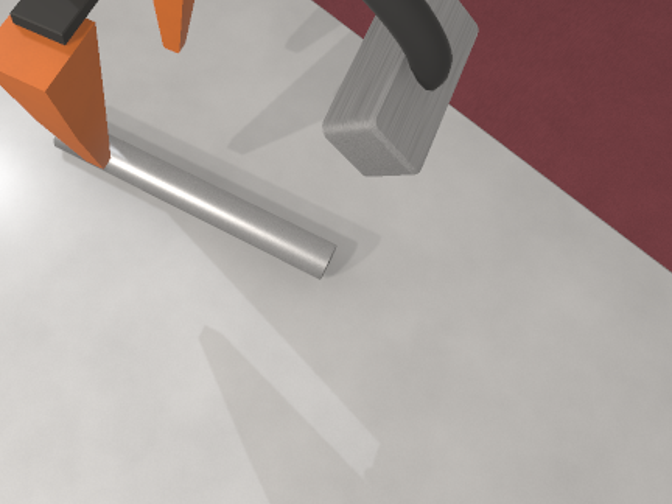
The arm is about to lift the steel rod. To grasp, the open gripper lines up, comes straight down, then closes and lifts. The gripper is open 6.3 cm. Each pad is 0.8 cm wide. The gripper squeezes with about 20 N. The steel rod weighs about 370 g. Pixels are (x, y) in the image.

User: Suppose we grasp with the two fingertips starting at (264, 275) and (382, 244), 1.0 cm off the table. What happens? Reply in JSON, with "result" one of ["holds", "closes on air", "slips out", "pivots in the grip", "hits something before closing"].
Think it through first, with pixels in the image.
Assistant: Way in: clear.
The fingers overlap it by 0.9 cm from their tips.
They meet a corner or a slope.
That's too steep for friction to hold.
Answer: {"result": "slips out"}
